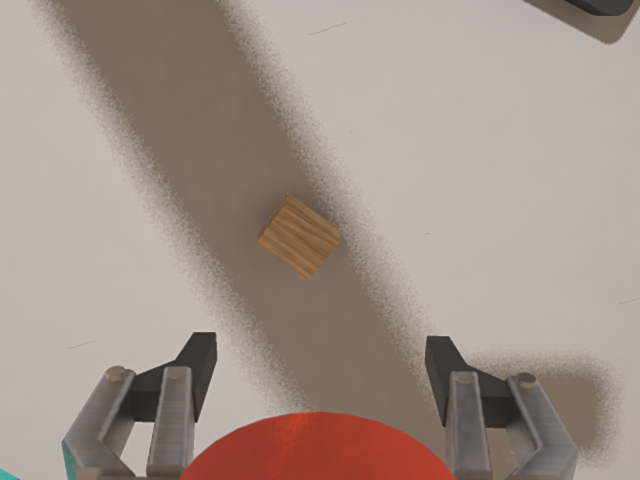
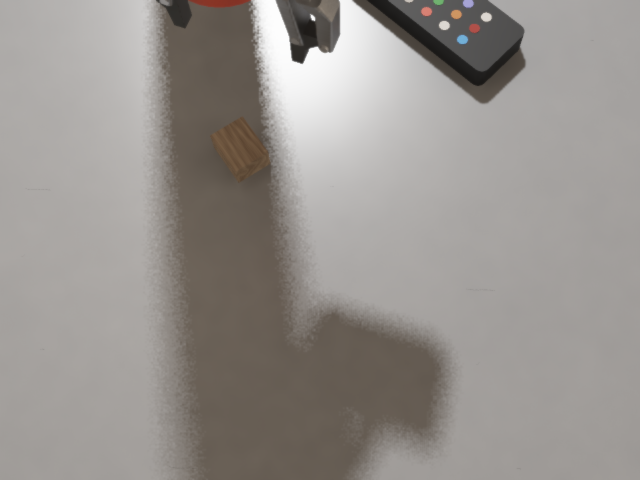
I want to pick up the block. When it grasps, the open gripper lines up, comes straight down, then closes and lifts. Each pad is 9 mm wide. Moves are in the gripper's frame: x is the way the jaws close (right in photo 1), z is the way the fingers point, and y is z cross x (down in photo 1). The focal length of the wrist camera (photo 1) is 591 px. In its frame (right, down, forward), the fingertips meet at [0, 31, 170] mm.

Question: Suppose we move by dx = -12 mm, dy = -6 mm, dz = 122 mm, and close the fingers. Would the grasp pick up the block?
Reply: No

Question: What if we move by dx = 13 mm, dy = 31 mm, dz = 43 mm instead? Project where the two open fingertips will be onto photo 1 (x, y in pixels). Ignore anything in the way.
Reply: [276, 358] and [436, 360]

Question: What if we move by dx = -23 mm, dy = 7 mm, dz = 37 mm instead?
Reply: [171, 307] and [342, 310]

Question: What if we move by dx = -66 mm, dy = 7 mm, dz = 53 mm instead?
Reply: [66, 285] and [225, 288]

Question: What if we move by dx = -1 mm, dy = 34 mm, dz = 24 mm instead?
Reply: [231, 393] and [404, 396]
